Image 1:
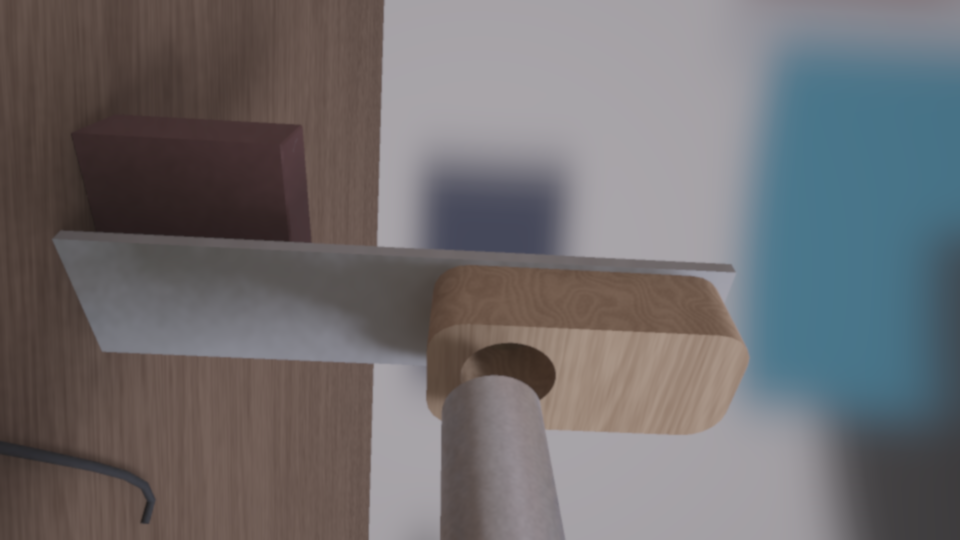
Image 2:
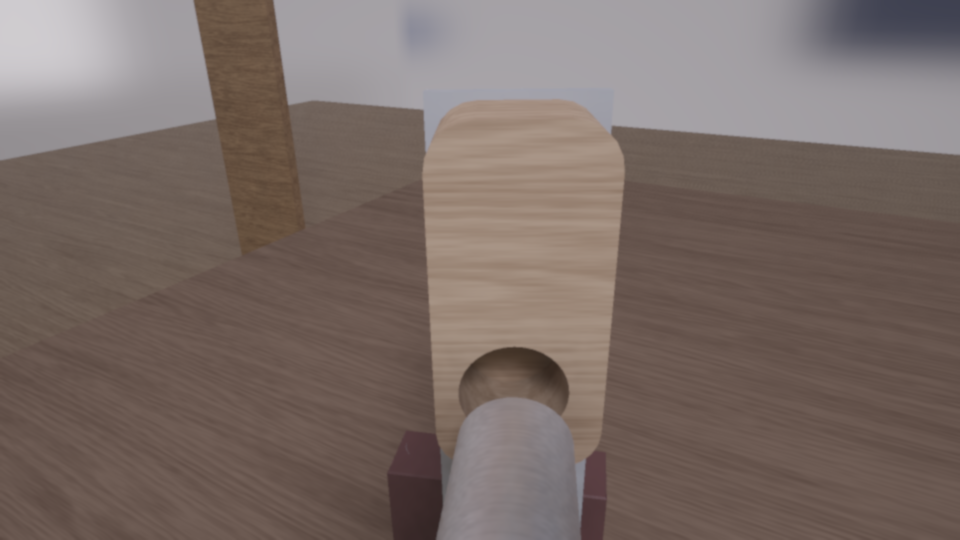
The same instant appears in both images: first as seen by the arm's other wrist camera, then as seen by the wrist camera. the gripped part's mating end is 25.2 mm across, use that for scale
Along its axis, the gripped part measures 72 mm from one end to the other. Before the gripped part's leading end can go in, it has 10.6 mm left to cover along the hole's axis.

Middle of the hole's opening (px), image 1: x=508, y=377
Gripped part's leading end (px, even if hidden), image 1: x=490, y=407
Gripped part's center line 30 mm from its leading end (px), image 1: x=499, y=509
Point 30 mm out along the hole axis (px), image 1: x=512, y=474
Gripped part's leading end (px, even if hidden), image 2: x=515, y=441
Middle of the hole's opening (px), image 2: x=513, y=394
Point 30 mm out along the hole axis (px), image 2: x=520, y=490
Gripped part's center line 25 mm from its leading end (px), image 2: x=509, y=528
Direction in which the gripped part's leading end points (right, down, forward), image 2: [0.10, -0.37, 0.93]
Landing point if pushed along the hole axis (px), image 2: x=513, y=411
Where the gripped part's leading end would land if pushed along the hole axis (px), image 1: x=490, y=376
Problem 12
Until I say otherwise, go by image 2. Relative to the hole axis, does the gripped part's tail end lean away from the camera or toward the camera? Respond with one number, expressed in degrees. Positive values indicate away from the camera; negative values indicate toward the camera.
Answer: -3
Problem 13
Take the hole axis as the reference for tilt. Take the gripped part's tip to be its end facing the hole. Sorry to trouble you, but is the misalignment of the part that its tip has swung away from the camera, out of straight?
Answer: Yes
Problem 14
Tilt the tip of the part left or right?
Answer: Left
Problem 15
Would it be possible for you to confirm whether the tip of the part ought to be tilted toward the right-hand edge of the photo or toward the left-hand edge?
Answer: It ought to be tilted toward the left-hand edge.
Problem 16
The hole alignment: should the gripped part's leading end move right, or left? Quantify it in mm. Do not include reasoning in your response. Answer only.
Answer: Right, 0.3 mm
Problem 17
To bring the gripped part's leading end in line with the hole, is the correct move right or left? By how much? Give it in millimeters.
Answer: Right, 0.3 mm
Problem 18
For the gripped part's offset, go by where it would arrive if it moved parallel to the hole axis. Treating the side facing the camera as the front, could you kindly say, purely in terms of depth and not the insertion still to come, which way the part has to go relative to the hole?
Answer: Toward the front
